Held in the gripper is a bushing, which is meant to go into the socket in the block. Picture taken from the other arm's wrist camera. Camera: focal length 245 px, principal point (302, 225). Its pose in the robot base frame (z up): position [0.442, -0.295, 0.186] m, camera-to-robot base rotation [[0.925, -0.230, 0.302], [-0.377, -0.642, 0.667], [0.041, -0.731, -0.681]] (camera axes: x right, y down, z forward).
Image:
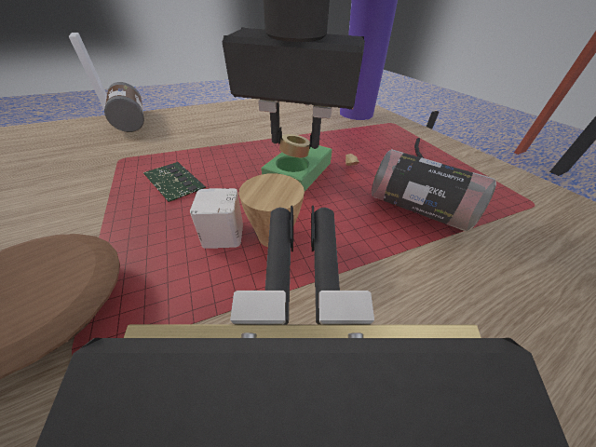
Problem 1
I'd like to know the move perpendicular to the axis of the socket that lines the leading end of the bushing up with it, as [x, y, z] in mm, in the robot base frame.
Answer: [-4.9, -7.7, 0.0]
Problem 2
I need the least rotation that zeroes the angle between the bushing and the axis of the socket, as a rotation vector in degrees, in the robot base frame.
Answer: [0, -11, 0]
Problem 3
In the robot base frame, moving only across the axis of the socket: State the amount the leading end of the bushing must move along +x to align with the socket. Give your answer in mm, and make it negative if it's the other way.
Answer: -4.9
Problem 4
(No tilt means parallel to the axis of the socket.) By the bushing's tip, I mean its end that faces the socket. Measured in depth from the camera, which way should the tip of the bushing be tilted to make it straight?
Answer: Away from the camera
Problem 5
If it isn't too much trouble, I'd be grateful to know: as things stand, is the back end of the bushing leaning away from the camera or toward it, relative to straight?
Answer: Away
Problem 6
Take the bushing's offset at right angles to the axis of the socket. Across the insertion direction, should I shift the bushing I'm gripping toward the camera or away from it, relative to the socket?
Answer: I should shift it toward the camera.
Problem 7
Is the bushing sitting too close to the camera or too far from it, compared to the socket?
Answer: Too far
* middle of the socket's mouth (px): (292, 163)
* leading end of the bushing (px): (294, 150)
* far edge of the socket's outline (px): (292, 155)
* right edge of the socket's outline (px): (307, 163)
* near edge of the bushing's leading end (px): (294, 157)
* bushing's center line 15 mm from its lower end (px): (296, 139)
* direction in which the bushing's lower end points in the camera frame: [-0.21, 0.76, 0.61]
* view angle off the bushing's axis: 69°
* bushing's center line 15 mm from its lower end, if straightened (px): (294, 140)
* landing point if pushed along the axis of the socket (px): (293, 160)
